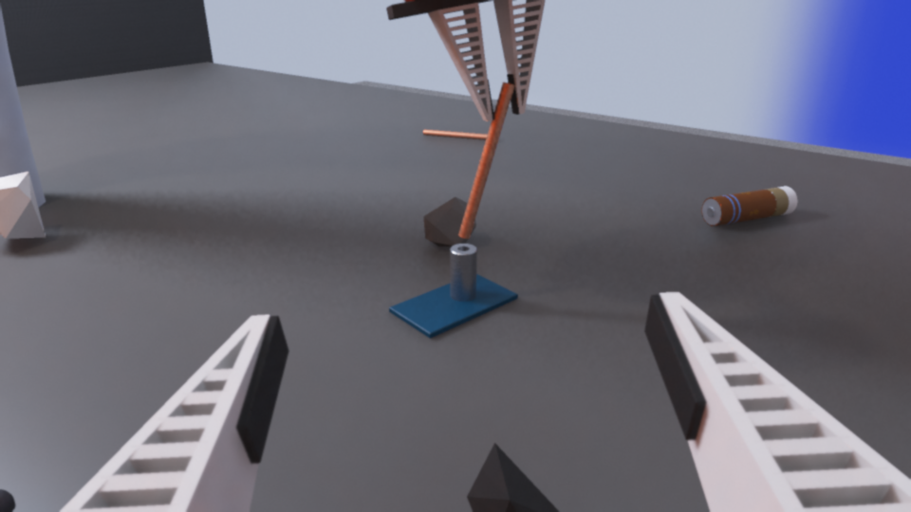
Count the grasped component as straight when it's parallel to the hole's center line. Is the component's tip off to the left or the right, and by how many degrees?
The left, 15°
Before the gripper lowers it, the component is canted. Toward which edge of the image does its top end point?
Right
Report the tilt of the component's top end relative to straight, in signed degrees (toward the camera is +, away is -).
-4°
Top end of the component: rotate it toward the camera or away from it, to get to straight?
Toward
